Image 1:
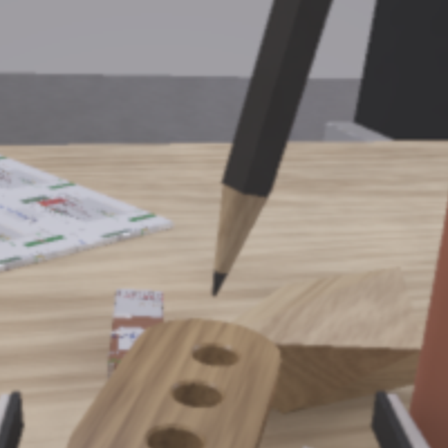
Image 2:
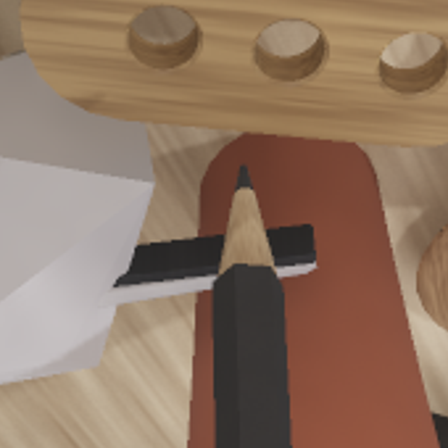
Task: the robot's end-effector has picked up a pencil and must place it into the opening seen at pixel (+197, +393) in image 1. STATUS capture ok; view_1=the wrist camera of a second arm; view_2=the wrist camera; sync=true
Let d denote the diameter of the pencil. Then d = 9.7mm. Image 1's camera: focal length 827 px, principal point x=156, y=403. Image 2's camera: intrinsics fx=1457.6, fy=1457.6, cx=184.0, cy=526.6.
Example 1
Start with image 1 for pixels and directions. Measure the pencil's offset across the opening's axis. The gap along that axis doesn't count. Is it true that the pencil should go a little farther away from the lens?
Yes

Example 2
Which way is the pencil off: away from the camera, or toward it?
toward

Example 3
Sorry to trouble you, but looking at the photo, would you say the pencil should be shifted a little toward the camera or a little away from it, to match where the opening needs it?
away

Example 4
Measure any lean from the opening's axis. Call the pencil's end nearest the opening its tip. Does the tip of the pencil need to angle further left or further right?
Further right

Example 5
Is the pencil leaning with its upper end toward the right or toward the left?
Its upper end is leaning toward the right.

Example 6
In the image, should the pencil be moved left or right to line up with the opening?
Left

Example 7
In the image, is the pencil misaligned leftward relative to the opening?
No
